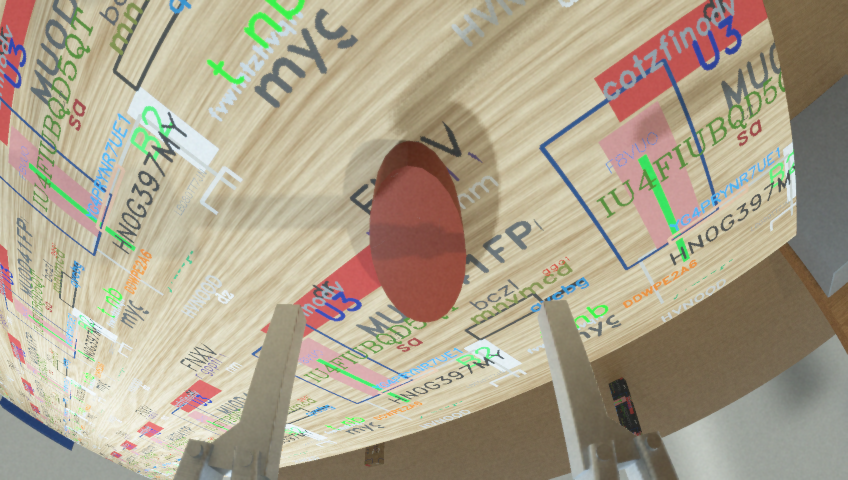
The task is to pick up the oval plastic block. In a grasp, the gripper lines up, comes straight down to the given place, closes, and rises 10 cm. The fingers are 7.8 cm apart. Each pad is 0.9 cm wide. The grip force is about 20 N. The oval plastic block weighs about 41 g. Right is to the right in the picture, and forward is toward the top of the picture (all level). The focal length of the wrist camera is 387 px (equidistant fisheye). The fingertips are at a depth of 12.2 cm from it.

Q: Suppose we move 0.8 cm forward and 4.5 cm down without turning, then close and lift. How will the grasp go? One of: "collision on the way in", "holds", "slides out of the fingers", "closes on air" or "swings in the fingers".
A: holds
